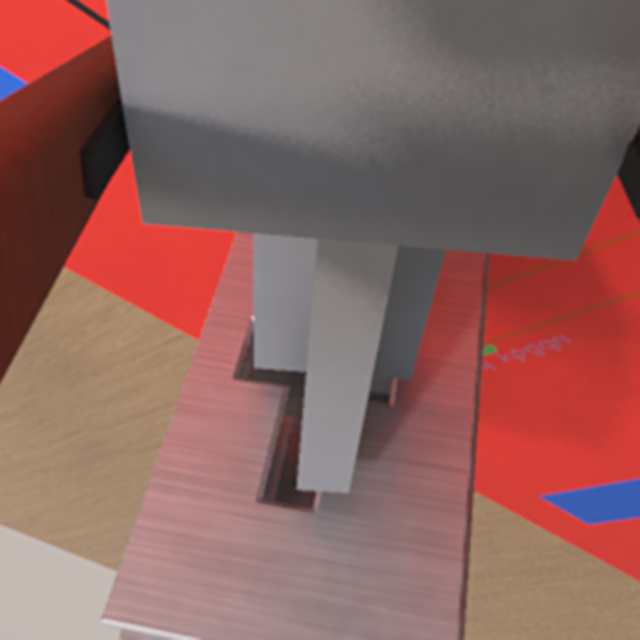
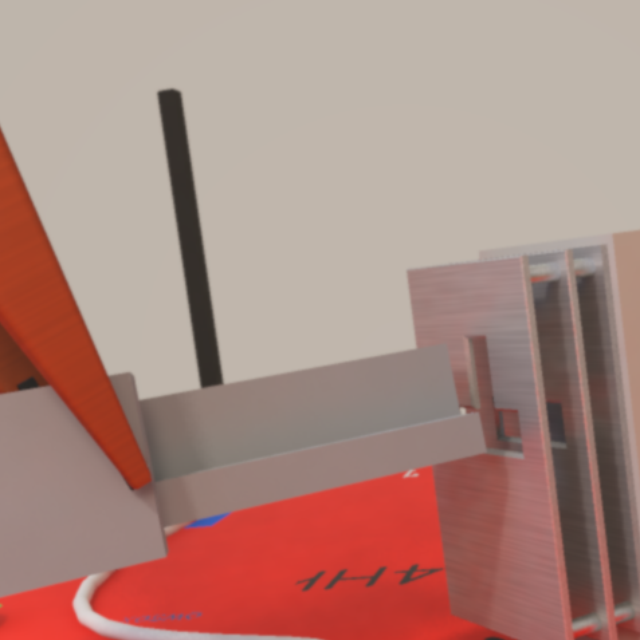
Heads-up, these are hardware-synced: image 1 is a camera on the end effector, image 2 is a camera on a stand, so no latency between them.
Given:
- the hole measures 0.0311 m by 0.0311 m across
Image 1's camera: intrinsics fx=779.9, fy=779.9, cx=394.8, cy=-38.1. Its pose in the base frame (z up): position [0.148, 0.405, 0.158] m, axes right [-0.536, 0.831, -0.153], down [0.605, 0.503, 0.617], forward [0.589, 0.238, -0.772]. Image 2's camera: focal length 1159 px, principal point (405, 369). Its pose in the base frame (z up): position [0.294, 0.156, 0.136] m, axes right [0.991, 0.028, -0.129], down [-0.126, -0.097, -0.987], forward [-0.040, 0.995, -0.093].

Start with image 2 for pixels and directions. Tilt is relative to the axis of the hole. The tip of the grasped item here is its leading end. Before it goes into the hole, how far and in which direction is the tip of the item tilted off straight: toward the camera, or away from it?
5° toward the camera
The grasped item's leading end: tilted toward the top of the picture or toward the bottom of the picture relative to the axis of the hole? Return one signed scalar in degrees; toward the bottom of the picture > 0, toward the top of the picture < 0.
0
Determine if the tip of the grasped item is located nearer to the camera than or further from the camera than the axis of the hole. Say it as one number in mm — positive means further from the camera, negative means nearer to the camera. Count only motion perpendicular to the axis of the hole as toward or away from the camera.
4.8
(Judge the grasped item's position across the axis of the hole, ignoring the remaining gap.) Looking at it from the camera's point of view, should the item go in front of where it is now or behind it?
front
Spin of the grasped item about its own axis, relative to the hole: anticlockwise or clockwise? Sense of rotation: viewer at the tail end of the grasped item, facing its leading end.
anticlockwise
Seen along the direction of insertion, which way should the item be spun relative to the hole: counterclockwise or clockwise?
It should be spun clockwise.
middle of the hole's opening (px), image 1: (307, 410)
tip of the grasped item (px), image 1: (330, 398)
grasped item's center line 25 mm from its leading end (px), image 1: (339, 335)
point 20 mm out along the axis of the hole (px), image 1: (302, 364)
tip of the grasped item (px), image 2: (450, 399)
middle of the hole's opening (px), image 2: (481, 395)
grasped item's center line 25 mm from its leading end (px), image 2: (367, 416)
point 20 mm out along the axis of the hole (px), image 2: (419, 407)
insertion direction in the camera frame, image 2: [0.86, -0.16, 0.49]
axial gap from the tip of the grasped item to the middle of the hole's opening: 7.3 mm
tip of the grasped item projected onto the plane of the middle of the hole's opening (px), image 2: (472, 395)
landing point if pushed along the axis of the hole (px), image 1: (331, 414)
